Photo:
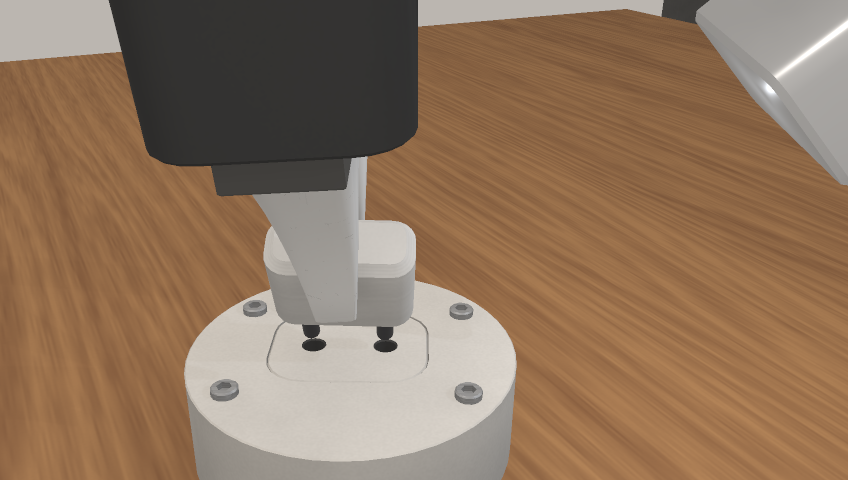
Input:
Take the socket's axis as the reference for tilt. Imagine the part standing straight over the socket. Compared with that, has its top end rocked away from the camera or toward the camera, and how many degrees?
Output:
Toward the camera, 31 degrees.
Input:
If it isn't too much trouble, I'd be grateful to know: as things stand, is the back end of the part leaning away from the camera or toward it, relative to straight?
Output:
Toward
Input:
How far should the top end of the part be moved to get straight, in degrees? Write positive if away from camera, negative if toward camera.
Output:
+31°
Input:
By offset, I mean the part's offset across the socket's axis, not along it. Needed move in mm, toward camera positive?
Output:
-2.4 mm
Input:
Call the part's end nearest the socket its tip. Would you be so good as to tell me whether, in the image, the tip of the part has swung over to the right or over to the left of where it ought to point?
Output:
It has swung 2° over to the right.
